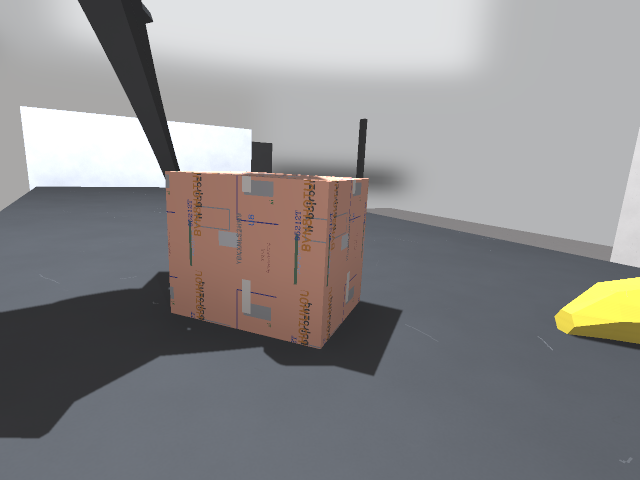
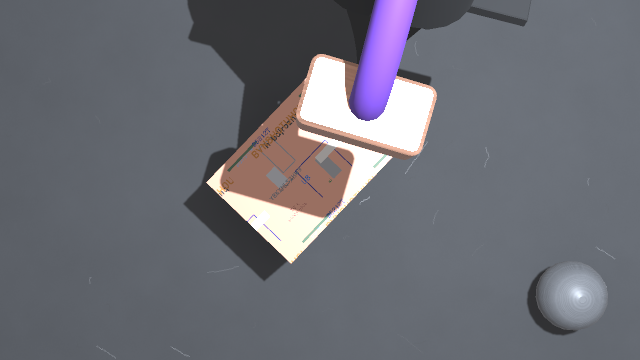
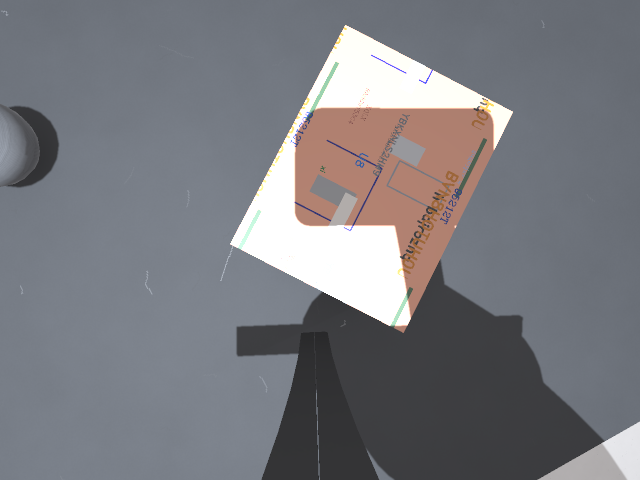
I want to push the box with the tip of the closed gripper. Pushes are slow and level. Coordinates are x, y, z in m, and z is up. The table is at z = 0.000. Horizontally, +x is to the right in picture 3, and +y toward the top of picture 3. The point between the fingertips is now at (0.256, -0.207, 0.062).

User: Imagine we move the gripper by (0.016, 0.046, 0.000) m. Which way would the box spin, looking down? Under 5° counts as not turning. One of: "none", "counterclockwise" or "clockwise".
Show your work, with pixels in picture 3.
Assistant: The push goes from (314, 338) to (362, 203).
In picture 3, it goes mostly up.
The center of mass is at (358, 195). Projected to the push's height, it's at (369, 181).
The push's line passes through the center of mass.
Pushing up, through the center of mass, slides it with almost no turn.
Answer: none

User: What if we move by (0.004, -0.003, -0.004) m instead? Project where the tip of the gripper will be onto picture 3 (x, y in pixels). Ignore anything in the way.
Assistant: (324, 343)

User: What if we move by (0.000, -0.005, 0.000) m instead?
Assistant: (314, 353)

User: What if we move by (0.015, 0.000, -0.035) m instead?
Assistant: (347, 317)
